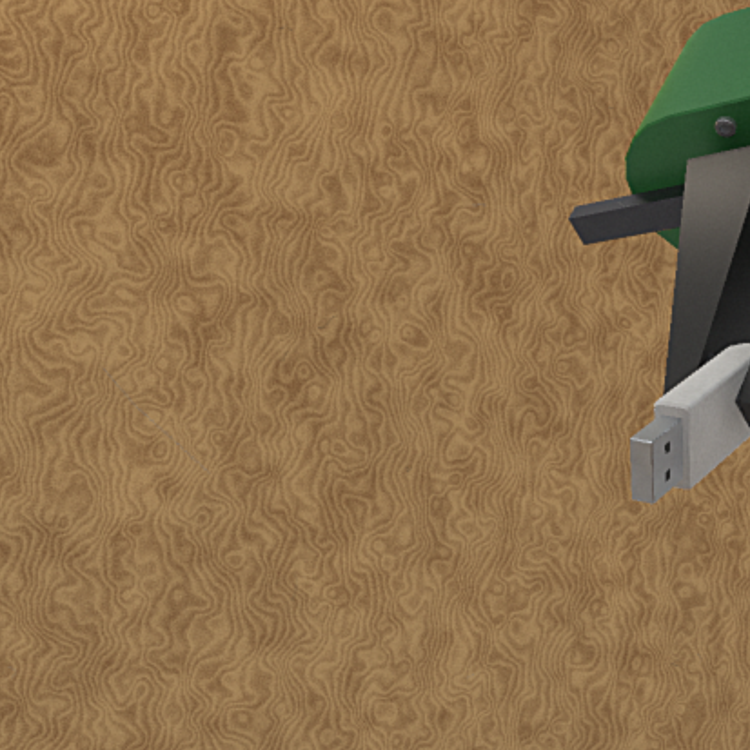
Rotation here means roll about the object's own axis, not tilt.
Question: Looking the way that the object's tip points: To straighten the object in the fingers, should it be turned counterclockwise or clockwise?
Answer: clockwise
